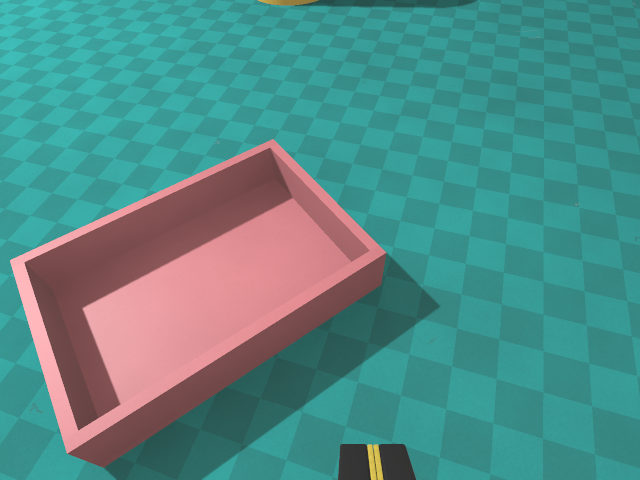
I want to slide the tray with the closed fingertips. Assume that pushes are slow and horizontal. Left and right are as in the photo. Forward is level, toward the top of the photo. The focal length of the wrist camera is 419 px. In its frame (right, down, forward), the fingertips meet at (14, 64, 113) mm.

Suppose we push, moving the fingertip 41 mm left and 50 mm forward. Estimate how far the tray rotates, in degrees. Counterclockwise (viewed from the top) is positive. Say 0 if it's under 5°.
0
